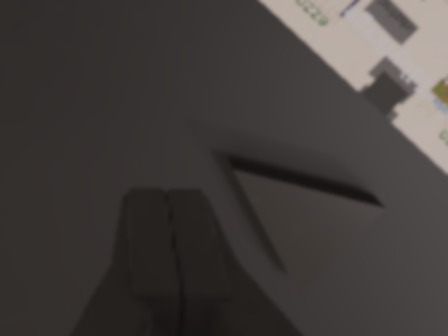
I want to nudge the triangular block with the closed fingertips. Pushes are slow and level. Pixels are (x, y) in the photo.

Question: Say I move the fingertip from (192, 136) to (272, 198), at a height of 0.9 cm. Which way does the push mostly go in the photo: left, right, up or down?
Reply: right

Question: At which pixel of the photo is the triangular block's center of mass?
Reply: (302, 217)

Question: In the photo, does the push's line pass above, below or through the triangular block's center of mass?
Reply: Through it

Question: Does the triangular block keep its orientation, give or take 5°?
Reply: Yes
